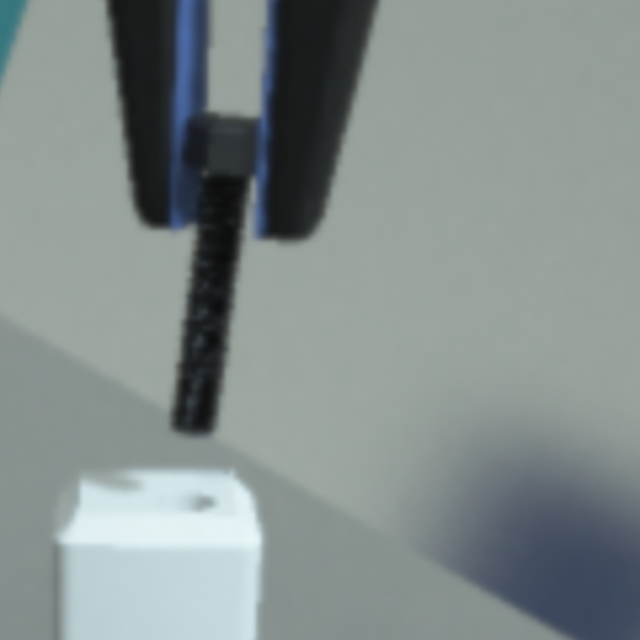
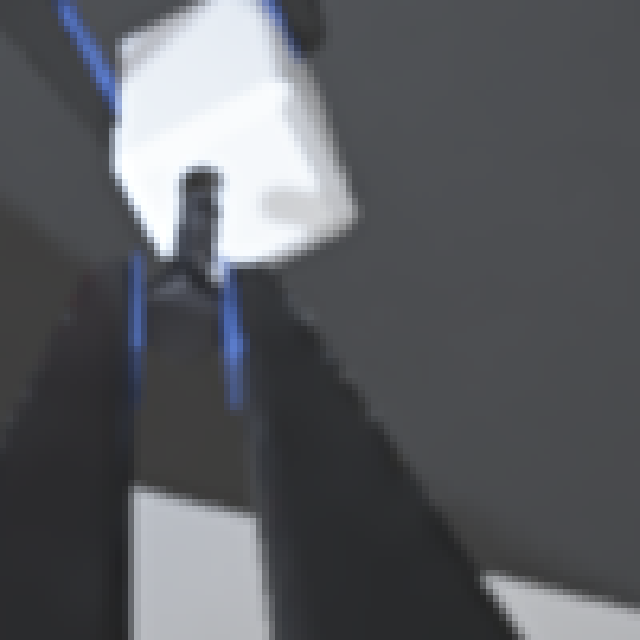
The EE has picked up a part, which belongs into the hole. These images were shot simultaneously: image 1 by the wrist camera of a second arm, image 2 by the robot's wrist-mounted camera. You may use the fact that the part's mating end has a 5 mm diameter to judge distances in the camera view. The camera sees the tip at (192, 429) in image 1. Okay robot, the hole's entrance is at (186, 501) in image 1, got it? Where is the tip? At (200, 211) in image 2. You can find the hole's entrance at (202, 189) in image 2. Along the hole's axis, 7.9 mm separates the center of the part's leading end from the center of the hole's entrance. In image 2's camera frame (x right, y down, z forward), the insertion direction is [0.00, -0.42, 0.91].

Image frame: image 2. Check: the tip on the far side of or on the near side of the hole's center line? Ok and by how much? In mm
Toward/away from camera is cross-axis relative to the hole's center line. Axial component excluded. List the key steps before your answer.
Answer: Image 2: tip at (200, 211), hole at (202, 189)
Image 1: tip at (192, 429), hole at (186, 501)
Let g be the gap along the axis, d the offset away from image 2's camera, and s the offset to the right in image 2
s ≈ -0.5 mm
In image 2 it looks 2.2 mm out along the axis: 0.35 g + 0.94 d = 2.2
In image 1 it looks 7.3 mm out along the axis: 0.95 g + 0.3 d + 0.1 s = 7.3
Solving: g = 7.9 mm, d = -0.6 mm
=> 0.6 mm to the near side
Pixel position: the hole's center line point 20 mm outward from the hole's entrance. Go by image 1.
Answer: (195, 305)
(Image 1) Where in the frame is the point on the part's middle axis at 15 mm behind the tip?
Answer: (213, 278)
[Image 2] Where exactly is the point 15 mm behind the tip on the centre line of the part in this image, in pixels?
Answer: (191, 265)
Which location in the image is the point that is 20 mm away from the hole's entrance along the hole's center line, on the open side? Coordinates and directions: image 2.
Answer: (209, 259)
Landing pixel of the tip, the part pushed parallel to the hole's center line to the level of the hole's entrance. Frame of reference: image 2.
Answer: (197, 185)
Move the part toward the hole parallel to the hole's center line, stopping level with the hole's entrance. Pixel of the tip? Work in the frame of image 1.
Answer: (189, 504)
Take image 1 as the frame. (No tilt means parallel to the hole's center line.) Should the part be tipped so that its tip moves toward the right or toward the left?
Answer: Its tip should move toward the right.
